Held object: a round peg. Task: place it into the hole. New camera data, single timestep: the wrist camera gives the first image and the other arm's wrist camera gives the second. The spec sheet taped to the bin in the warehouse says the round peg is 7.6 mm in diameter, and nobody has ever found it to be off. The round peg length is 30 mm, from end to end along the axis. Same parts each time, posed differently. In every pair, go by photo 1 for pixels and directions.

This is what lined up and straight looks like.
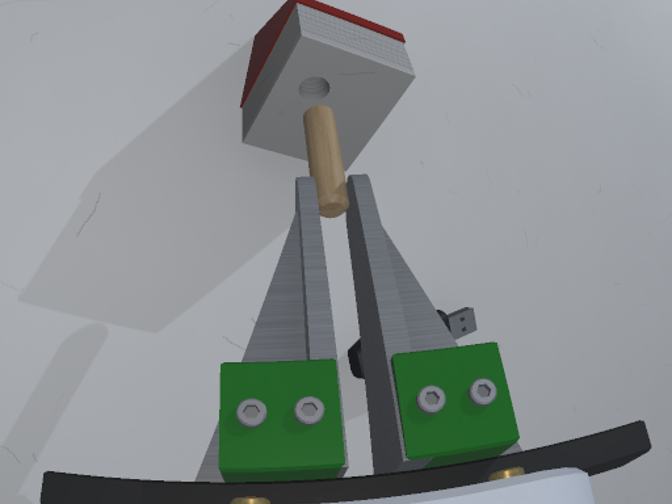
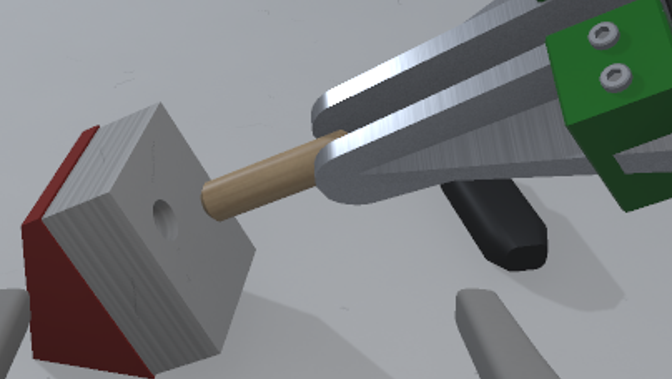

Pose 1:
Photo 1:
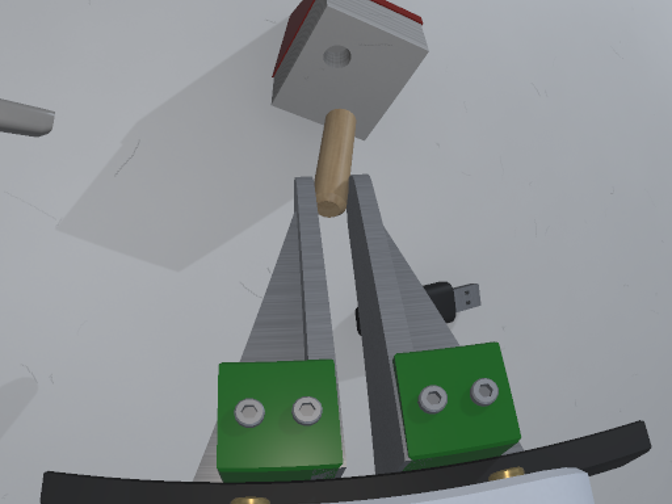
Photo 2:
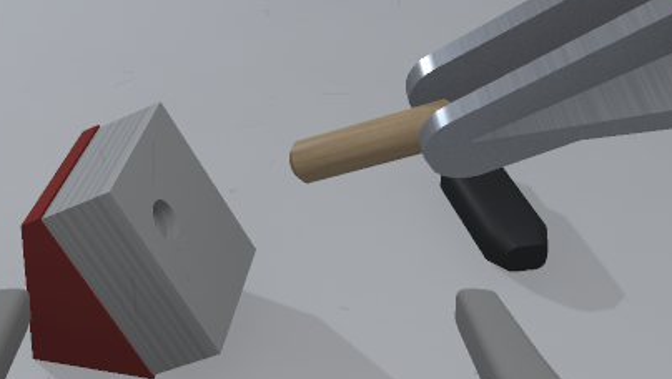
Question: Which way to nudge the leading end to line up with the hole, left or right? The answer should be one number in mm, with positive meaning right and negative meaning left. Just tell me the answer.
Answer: -0.1
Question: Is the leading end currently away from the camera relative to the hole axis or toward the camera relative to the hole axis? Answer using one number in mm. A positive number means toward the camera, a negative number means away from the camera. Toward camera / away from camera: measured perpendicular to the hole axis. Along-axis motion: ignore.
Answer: +1.6

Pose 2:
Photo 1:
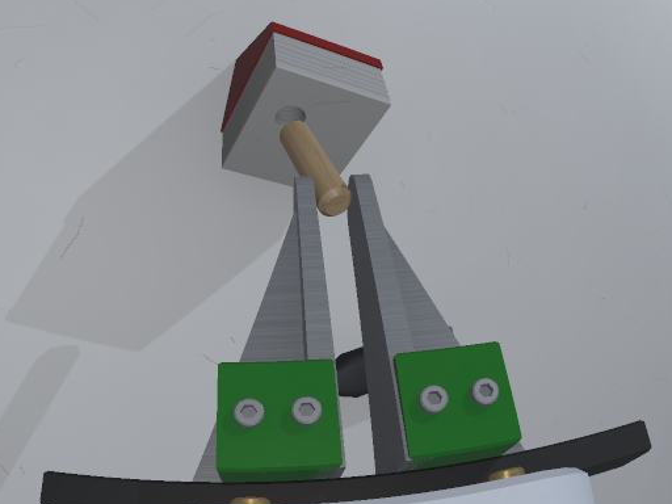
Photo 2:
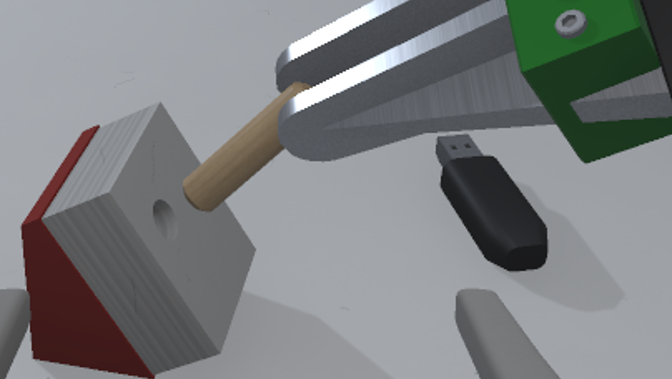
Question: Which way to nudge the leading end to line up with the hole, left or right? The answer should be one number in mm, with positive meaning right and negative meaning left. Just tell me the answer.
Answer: -0.2
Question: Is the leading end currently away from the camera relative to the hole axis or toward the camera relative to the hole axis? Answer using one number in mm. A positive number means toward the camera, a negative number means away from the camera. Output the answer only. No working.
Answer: +2.6
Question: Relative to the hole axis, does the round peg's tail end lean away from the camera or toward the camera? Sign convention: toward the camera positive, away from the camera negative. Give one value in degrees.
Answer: +10.1
